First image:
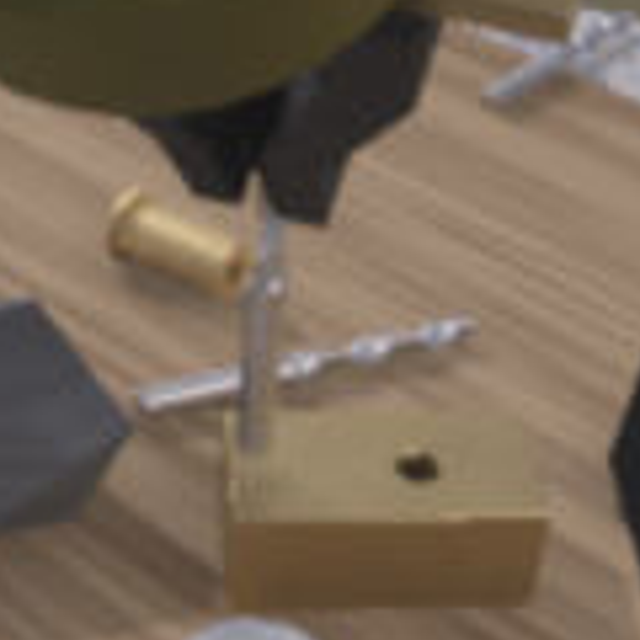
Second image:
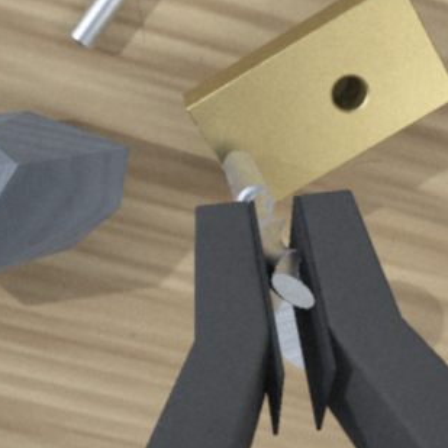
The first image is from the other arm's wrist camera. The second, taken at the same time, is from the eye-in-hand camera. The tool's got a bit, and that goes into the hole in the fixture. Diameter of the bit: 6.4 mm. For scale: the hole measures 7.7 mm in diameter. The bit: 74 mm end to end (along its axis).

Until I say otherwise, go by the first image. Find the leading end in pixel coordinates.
(253, 447)
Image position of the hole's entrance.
(418, 466)
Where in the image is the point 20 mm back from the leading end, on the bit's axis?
(262, 346)
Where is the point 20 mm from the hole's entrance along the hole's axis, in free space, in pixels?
(433, 371)
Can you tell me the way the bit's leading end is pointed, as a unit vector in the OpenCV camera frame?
[-0.01, 0.86, 0.51]
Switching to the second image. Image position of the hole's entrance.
(349, 93)
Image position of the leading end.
(238, 164)
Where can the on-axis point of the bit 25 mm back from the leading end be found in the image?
(250, 192)
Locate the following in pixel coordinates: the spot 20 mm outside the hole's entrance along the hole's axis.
(375, 109)
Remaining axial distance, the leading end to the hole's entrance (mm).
4.0 mm
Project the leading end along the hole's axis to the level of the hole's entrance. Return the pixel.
(236, 159)
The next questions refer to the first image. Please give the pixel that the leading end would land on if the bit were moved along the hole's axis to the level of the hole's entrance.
(251, 465)
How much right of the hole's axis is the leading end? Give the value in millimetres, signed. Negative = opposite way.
-28.0
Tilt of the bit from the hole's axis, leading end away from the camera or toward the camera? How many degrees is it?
2 degrees toward
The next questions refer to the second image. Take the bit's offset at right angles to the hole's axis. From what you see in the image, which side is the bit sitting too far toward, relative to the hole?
The left
